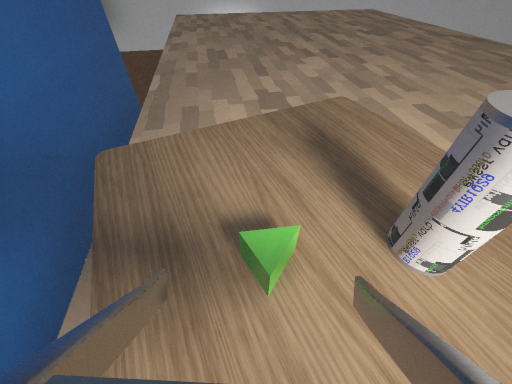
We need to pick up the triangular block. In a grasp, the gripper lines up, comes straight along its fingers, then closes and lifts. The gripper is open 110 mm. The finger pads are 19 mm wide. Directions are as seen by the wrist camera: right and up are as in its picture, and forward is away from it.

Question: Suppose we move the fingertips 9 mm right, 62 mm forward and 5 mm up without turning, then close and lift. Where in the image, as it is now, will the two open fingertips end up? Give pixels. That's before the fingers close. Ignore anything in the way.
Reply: (205, 249) and (332, 253)

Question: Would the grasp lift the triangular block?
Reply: Yes

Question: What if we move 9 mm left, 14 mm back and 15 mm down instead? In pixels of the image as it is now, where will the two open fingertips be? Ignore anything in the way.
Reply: (140, 323) and (348, 332)

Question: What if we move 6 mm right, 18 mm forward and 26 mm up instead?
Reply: (187, 234) and (351, 239)

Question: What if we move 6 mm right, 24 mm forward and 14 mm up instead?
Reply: (189, 250) and (346, 255)
